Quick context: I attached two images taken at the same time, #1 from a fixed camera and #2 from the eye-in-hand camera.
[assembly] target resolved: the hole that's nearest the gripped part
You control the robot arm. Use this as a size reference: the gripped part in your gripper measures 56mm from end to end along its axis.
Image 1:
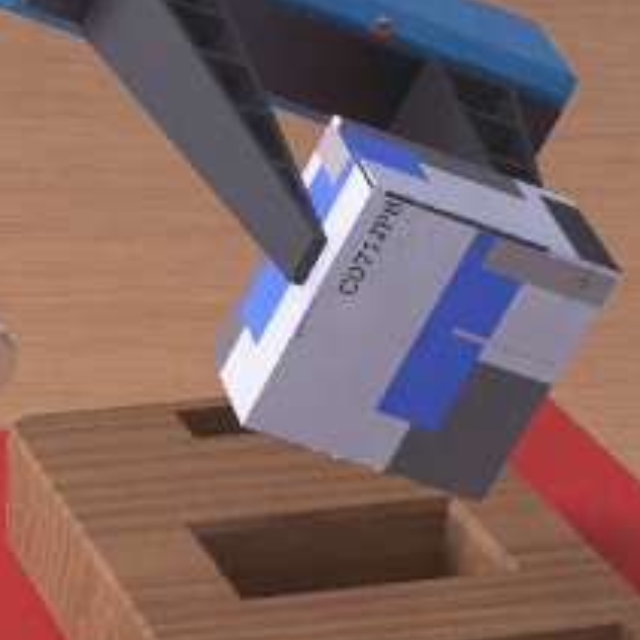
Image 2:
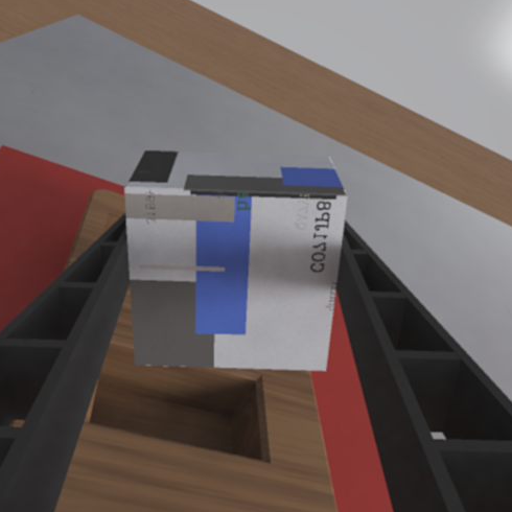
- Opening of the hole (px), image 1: (350, 546)
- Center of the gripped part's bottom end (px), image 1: (343, 426)
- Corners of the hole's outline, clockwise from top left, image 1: (195, 526), (448, 500), (510, 565), (247, 594)
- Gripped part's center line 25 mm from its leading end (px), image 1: (401, 325)
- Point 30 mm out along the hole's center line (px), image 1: (362, 416)
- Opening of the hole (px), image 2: (183, 395)
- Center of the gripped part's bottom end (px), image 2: (231, 336)
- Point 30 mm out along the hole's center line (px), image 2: (217, 336)
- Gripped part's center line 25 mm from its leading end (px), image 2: (233, 268)
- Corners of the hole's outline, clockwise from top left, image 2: (108, 338), (257, 377), (264, 457), (90, 418)
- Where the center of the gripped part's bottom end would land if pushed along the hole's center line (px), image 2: (197, 392)
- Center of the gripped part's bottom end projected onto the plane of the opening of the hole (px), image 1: (332, 553)
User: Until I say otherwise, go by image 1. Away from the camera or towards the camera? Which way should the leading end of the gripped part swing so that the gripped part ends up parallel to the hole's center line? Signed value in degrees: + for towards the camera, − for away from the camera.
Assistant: 0
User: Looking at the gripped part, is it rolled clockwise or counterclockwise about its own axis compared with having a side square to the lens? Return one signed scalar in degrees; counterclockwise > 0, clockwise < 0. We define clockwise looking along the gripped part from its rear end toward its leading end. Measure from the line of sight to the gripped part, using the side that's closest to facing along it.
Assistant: 28
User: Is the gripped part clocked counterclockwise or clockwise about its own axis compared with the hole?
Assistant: Clockwise
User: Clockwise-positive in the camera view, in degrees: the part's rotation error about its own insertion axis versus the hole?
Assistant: 5°
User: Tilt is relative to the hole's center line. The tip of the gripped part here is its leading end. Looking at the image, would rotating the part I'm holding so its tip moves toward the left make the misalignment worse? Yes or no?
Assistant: Yes
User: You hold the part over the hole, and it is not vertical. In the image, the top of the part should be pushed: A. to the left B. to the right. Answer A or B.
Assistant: A
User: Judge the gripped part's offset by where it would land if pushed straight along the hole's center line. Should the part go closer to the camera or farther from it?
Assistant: Farther
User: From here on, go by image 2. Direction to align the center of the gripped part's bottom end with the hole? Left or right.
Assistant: Left
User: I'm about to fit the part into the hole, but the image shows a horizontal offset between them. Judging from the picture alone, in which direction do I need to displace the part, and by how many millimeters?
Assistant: Left, 3.7 mm.
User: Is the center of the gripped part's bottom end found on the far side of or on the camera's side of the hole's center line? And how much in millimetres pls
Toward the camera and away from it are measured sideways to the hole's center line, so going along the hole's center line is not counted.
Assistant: Far side, 4.4 mm
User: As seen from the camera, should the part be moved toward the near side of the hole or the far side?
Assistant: near
